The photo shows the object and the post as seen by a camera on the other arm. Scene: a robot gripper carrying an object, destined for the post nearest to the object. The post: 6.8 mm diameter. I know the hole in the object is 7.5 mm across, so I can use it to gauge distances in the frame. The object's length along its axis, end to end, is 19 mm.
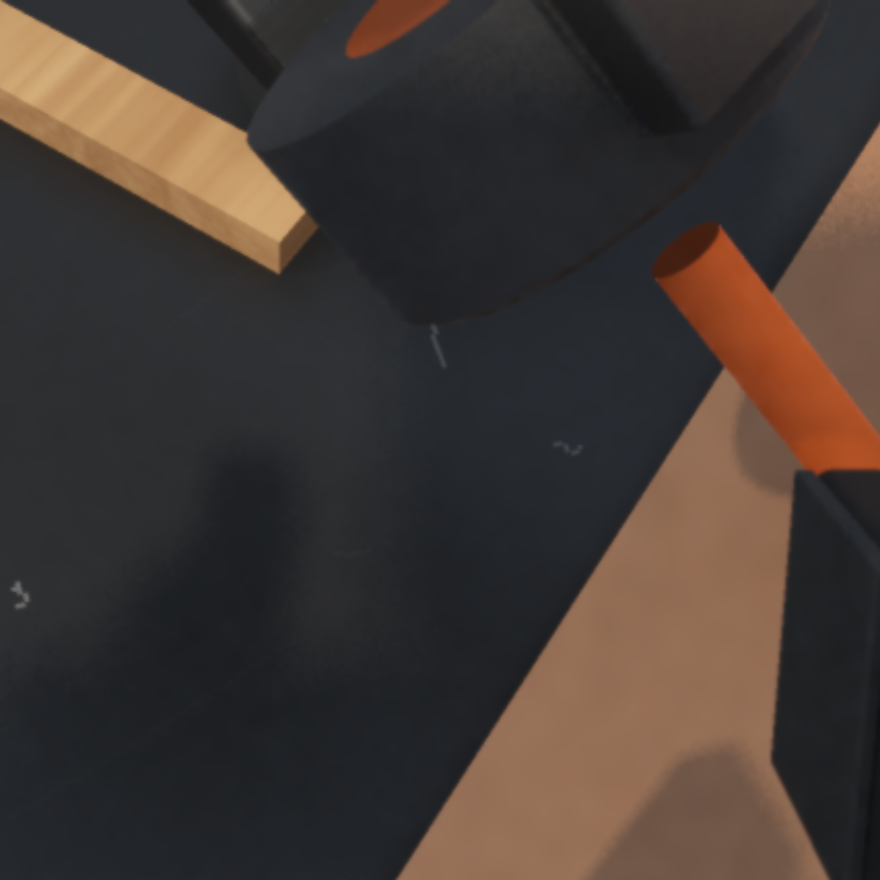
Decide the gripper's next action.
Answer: It's lined up and straight, so guide it straight on.
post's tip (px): x=685, y=250
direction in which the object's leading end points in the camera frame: [0.64, 0.67, 0.38]
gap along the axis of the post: 11.8 mm
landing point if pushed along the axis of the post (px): x=685, y=250
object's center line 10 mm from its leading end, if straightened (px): x=529, y=48
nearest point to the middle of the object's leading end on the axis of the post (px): x=602, y=143
